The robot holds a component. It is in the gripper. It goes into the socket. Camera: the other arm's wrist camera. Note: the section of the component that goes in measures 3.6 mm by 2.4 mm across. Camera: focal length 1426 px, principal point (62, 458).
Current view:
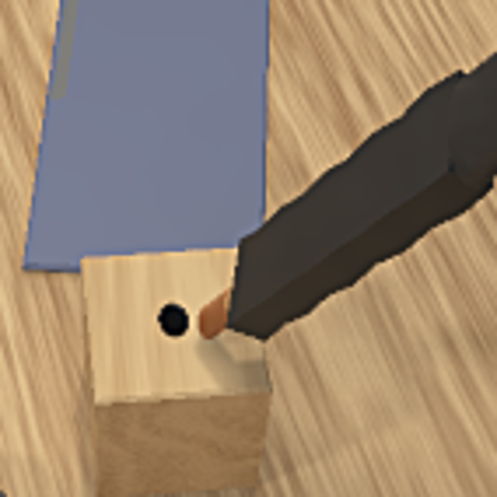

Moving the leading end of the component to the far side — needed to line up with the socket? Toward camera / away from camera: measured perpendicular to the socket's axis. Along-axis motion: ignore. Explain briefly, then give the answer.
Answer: Tip at (208, 322), socket at (173, 320)
Gap along the axis ≈ 2.2 mm
Pushed straight in, it lands at (206, 337)
Its miss has a component of 14.4 px to the near side
Scale that way ≈ 8.25 px/mm
Offset = 14.4 / 8.25 = 1.7 mm
Answer: yes

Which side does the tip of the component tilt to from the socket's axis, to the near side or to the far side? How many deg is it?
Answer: 15° to the far side

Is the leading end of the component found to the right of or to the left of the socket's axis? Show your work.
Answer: Tip at (208, 322), socket at (173, 320)
Gap along the axis ≈ 2.2 mm
Pushed straight in, it lands at (206, 337)
Its miss has a component of 34.2 px right
Scale that way ≈ 10.44 px/mm
Offset = 34.2 / 10.44 = 3.3 mm
Answer: right

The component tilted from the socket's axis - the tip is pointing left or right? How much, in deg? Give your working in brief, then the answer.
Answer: Tip at (208, 322)
30 mm back along its center line: (390, 190)
If it were straight, that would be at (231, 80)
The difference has a component of 167.1 px right
At about 13.27 px/mm, that's 167.1 / 13.27 = 12.6 mm
Its upper end leans asin(12.6 / 30) = 25° that way, so its tip points left
Answer: 25° left
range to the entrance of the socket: 13.9 cm
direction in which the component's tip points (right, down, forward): [-0.37, 0.25, 0.90]
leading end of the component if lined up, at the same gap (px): (174, 305)
